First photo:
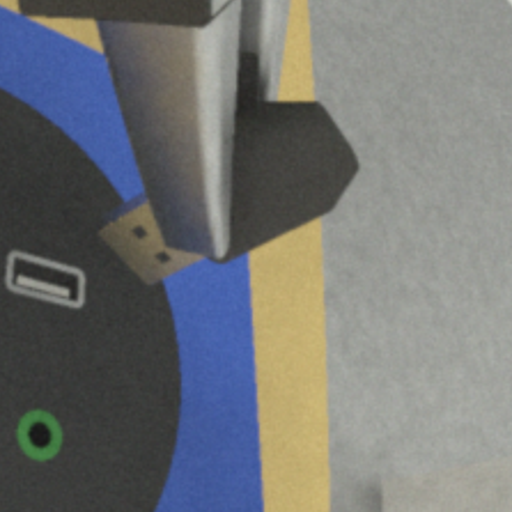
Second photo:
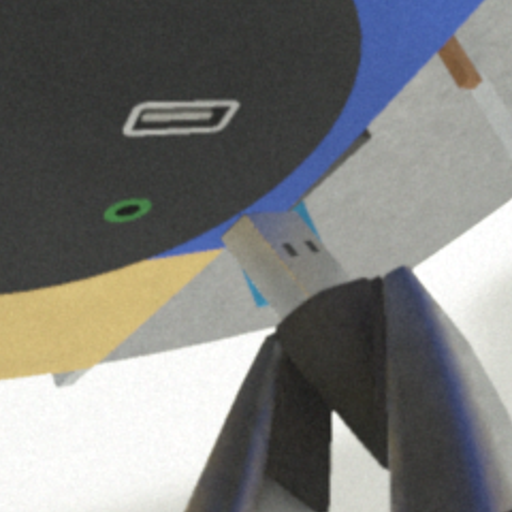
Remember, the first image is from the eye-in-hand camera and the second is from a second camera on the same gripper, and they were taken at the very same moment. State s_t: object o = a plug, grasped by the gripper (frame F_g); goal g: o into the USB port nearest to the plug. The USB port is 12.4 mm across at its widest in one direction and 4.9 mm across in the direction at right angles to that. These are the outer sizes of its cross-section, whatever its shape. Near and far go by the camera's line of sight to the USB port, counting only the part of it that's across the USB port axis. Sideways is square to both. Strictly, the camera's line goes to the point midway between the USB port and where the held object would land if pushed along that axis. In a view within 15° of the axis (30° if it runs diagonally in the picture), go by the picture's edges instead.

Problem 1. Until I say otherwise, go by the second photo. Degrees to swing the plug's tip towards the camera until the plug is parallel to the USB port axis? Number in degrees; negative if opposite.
1
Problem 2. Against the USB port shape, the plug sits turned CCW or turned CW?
CW
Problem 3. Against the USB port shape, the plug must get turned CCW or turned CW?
CCW
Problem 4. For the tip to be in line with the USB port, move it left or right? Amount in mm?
4.3 mm left
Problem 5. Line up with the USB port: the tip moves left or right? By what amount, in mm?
4.3 mm left
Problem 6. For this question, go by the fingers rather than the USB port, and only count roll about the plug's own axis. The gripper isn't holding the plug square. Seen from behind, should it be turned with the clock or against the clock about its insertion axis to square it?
It should be turned with the clock.
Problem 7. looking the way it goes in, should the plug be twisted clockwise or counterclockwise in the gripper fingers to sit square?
clockwise
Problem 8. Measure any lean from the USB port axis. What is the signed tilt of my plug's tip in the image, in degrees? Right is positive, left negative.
-14°
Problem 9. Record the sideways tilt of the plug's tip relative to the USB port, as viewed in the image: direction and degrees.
Left, 14°
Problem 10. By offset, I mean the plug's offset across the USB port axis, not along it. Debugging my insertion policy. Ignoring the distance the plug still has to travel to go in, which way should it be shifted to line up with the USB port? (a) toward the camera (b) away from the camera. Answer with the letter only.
a
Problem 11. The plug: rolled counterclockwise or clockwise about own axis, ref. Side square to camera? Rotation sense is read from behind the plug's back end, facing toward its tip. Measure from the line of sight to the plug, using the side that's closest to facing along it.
counterclockwise
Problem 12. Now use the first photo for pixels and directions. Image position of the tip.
(125, 251)
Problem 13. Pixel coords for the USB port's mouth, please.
(46, 279)
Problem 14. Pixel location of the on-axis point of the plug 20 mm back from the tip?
(234, 191)
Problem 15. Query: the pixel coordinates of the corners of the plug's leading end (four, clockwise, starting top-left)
(103, 215), (154, 268), (148, 287), (95, 233)
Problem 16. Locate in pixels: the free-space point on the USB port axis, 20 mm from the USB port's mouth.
(116, 234)
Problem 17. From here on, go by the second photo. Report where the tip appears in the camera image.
(259, 223)
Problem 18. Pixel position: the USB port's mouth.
(181, 117)
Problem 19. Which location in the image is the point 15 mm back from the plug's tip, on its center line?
(339, 323)
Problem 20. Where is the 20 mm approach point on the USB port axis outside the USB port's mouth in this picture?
(235, 265)
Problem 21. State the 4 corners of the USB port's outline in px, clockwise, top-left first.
(141, 107), (232, 105), (217, 126), (130, 130)
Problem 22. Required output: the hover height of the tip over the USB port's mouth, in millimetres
15.6
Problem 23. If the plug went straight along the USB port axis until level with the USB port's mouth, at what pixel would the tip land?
(216, 114)
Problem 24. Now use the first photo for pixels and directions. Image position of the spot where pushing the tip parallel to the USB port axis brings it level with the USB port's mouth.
(72, 284)
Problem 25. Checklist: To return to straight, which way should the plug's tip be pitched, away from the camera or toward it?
The tip should be pitched 14° away from the camera.
